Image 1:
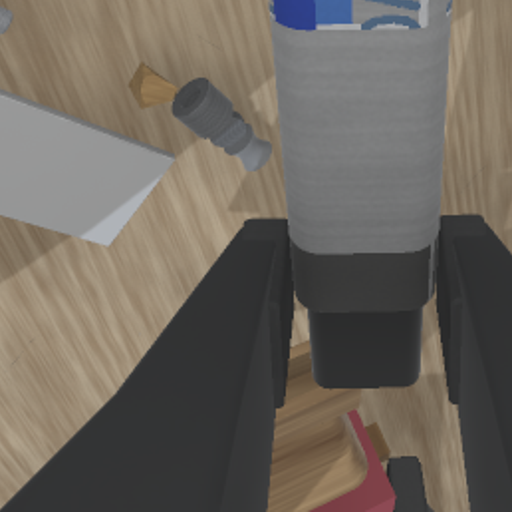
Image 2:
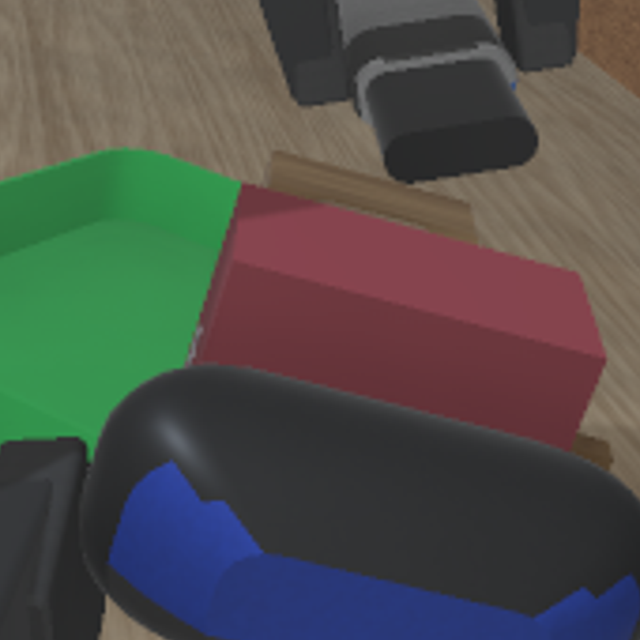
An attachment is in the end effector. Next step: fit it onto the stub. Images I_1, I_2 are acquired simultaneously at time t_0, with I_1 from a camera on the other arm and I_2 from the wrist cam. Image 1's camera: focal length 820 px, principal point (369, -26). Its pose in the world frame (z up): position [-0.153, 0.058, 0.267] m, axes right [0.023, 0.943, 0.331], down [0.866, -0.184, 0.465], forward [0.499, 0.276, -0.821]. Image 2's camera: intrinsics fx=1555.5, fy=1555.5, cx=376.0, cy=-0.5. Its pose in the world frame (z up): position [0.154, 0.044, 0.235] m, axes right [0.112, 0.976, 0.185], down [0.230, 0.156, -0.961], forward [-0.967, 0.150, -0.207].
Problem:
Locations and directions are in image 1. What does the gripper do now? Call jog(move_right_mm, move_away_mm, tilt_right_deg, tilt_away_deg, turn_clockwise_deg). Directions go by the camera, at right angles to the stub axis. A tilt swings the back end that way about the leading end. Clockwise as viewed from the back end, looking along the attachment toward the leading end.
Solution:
jog(13.3, -4.5, 4, -2, -25)
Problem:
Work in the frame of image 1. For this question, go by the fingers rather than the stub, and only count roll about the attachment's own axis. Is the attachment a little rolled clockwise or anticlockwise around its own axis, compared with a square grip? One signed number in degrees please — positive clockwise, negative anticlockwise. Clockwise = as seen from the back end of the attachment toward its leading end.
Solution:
20
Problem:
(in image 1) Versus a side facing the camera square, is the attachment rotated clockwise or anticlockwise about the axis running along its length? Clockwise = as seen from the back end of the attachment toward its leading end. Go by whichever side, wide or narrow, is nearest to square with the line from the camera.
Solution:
Clockwise
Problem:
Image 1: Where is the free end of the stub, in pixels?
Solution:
(366, 370)
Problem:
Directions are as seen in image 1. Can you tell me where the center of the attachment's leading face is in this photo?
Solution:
(292, 378)
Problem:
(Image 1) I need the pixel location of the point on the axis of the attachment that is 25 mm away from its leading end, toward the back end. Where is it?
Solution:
(290, 446)
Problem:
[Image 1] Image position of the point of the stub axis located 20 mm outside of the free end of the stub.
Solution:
(367, 432)
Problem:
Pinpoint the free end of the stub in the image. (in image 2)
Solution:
(461, 150)
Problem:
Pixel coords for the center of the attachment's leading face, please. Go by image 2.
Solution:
(358, 219)
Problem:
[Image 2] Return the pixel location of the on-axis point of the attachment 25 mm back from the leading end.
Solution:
(364, 332)
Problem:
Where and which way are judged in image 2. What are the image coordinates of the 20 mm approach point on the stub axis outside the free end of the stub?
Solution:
(490, 218)
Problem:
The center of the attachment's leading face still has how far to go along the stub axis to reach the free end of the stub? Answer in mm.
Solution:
7.5 mm
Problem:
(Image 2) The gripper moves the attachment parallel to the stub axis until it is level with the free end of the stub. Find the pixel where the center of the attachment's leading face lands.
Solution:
(353, 194)
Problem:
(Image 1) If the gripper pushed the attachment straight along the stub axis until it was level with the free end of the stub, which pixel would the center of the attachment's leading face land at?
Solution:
(289, 353)
